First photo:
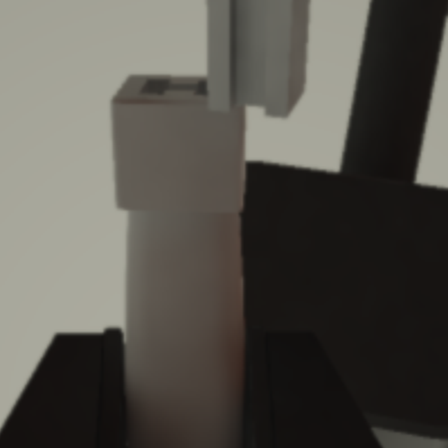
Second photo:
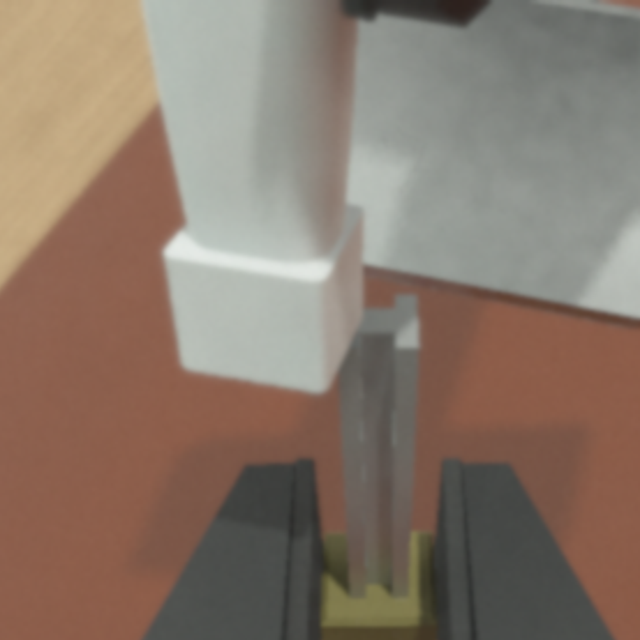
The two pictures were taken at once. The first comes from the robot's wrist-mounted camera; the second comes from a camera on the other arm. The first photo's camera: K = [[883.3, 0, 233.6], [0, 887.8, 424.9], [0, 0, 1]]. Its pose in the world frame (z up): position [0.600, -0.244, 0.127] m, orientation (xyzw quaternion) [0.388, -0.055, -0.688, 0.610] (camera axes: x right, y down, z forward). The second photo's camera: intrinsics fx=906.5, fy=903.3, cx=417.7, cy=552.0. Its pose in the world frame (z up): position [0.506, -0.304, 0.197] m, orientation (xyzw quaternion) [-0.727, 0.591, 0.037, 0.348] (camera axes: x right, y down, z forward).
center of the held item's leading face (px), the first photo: (181, 86)
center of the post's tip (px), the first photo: (257, 100)
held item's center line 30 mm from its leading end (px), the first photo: (186, 420)
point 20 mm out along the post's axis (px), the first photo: (252, 333)
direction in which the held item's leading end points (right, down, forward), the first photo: [0.02, -0.85, -0.52]
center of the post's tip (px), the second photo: (377, 320)
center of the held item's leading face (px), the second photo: (276, 342)
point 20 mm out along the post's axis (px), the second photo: (375, 26)
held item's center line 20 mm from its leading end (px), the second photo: (254, 16)
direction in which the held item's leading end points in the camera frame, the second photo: [-0.06, 0.69, 0.73]
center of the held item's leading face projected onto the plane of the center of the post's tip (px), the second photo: (277, 351)
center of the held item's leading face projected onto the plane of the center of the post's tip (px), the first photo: (181, 75)
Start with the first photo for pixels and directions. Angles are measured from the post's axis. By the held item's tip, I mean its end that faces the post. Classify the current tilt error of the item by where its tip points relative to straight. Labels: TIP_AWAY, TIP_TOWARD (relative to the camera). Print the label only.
TIP_AWAY
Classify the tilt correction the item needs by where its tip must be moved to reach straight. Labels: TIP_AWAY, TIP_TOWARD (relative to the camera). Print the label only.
TIP_TOWARD
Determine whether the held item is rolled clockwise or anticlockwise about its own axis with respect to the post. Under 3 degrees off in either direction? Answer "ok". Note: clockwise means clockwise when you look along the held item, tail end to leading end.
clockwise
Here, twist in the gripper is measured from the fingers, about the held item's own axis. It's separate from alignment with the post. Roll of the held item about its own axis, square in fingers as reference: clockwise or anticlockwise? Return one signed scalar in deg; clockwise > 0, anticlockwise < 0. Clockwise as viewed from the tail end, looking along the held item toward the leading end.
-5
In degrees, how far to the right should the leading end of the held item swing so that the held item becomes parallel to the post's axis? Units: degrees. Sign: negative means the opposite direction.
-1
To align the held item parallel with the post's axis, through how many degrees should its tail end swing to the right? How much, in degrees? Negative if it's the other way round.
1
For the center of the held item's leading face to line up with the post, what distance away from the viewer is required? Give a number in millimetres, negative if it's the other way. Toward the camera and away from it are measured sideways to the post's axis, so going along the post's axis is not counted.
-5
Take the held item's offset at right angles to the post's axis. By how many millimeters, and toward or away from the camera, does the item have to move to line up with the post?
5 mm toward the camera.
